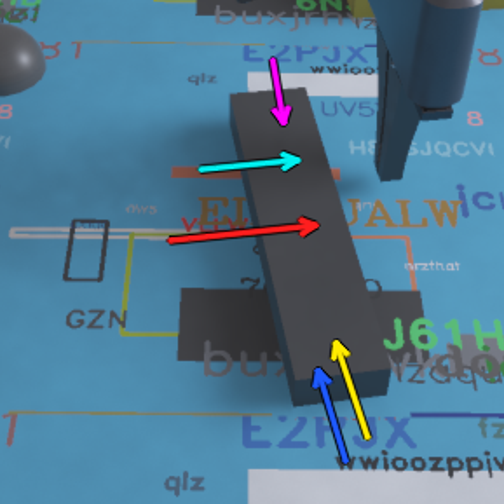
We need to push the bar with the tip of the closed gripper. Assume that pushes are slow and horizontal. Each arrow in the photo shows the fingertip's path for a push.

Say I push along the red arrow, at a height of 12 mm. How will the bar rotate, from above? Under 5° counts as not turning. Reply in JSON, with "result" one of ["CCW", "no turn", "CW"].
{"result": "no turn"}

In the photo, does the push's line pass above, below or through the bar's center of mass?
Through it

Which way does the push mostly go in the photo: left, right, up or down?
right

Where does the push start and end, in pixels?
From (170, 240) to (315, 225)
